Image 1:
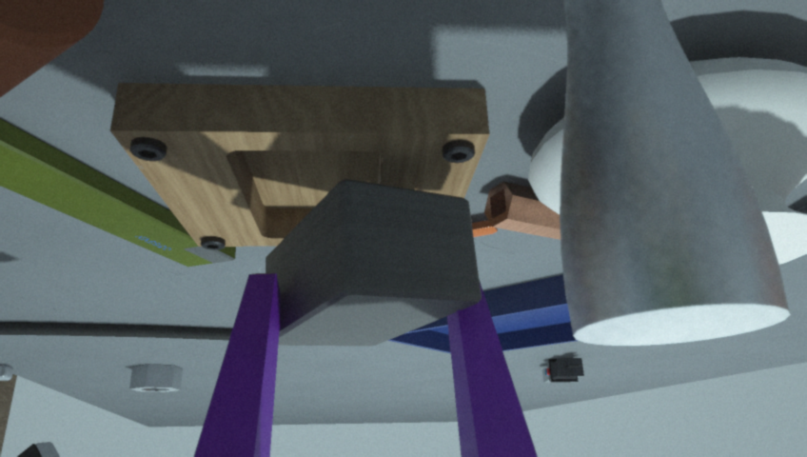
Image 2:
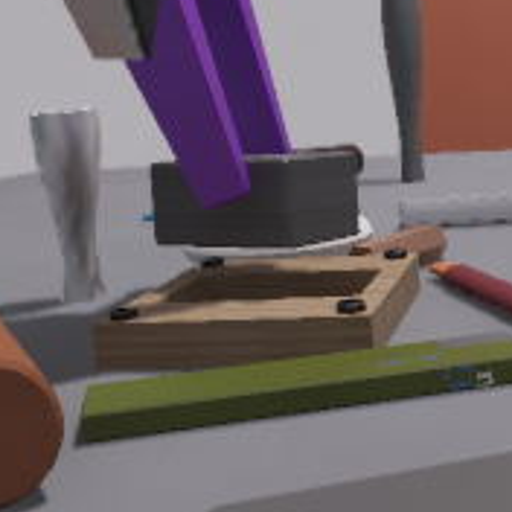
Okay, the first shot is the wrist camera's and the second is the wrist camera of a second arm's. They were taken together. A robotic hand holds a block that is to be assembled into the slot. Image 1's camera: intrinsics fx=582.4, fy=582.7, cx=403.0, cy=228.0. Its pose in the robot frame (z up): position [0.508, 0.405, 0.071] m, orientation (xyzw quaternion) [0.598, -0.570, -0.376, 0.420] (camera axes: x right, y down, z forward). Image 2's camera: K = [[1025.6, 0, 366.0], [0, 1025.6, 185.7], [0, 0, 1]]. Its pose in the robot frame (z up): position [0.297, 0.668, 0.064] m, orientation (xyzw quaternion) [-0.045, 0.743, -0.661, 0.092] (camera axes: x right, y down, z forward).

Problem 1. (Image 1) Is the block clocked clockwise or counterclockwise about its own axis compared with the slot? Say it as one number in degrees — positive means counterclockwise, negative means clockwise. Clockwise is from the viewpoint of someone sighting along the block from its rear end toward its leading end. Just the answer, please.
-25
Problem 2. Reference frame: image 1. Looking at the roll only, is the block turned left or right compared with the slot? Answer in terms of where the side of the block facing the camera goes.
Right
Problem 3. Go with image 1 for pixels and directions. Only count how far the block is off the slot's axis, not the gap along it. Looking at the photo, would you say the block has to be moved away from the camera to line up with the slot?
Yes
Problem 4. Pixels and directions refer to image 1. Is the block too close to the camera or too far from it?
Too close
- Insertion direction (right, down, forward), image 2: [0.08, 0.99, 0.11]
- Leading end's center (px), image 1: x=358, y=229
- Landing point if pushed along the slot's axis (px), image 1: x=358, y=190
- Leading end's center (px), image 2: x=256, y=240
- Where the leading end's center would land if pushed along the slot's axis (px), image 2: x=260, y=277
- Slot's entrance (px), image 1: x=313, y=201
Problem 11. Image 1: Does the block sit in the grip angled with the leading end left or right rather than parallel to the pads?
Left
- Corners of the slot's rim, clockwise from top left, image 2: x=154, y=303, x=200, y=276, x=382, y=268, x=359, y=296
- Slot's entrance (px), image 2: x=273, y=285
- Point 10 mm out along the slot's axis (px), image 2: x=269, y=247
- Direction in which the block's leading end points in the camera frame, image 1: [-0.08, -0.93, 0.35]
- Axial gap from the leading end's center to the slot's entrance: 10.2 mm
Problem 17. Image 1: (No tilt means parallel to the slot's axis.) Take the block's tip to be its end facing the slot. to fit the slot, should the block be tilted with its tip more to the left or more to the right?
right
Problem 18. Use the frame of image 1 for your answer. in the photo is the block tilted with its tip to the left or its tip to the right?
left
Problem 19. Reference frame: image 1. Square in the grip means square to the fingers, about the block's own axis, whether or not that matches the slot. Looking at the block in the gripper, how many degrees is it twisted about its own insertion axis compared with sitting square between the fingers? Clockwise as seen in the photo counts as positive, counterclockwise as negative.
25°
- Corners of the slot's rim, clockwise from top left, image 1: x=223, y=150, x=382, y=151, x=376, y=238, x=262, y=238
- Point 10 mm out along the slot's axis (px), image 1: x=312, y=239
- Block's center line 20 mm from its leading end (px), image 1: x=363, y=314
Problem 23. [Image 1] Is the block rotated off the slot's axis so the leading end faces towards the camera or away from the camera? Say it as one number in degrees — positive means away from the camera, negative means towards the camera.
0
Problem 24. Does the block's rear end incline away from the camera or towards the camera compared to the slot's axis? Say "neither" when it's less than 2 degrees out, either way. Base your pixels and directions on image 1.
neither
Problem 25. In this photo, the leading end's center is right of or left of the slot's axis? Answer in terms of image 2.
Left
